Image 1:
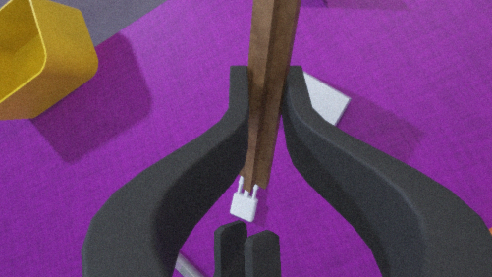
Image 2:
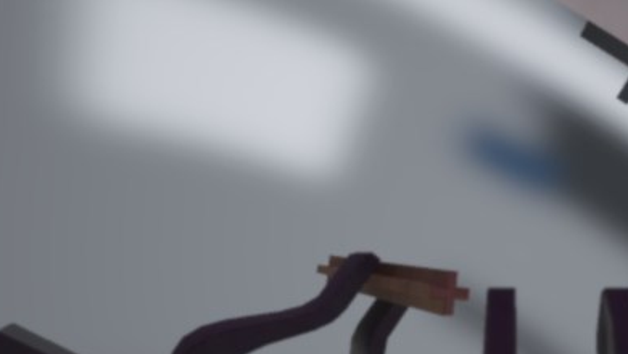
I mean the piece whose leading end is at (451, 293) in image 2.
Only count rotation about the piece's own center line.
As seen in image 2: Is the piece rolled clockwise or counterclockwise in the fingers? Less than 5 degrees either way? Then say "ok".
Counterclockwise
